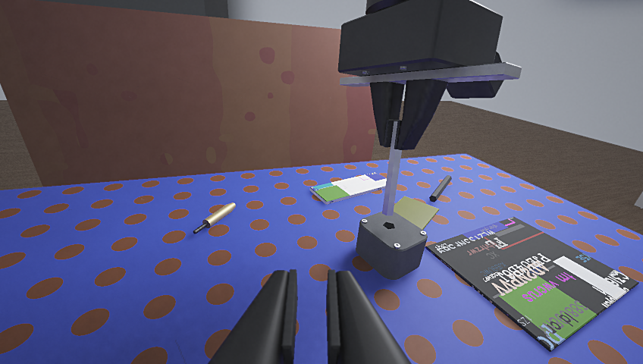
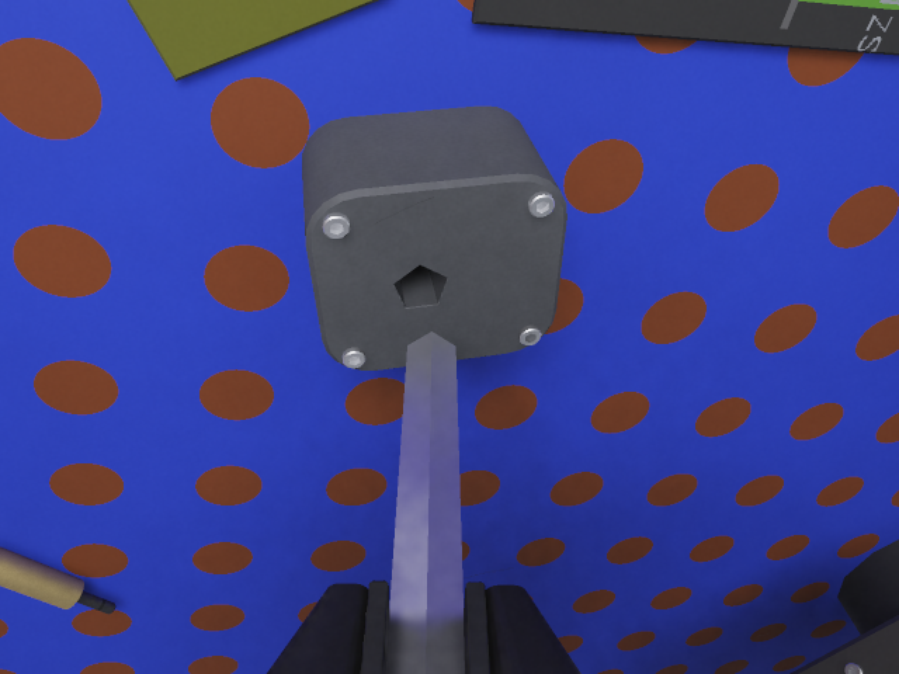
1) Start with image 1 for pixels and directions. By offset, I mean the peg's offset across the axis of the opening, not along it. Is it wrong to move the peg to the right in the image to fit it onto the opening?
No
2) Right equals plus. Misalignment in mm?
-2.8 mm
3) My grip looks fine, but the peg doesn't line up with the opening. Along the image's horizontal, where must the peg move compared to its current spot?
To the right of it.
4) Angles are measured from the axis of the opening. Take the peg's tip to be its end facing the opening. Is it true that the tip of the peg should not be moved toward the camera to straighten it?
Yes
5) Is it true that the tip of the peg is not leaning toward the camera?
No
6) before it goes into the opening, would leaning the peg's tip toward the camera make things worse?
yes
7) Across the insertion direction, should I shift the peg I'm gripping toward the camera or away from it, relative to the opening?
I should shift it away from the camera.
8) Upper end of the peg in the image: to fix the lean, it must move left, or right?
right
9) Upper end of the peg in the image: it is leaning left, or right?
left
